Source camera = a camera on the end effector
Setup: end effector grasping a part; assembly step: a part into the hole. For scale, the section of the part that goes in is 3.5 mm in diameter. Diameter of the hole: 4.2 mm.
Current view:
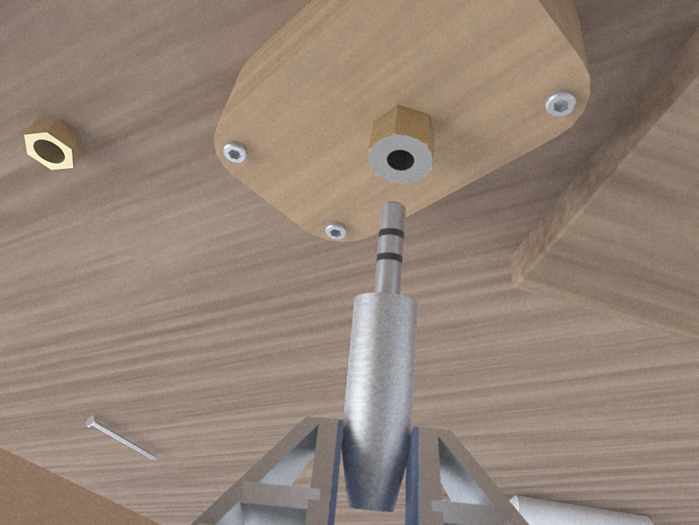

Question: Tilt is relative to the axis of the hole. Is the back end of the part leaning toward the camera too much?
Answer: No
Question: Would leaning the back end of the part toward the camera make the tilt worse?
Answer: No
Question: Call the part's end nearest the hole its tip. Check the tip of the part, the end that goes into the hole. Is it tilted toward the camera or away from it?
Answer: Toward the camera
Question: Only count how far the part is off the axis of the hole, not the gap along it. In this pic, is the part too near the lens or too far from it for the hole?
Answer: Too near
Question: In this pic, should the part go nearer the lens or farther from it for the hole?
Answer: Farther
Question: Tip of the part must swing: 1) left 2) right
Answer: 2
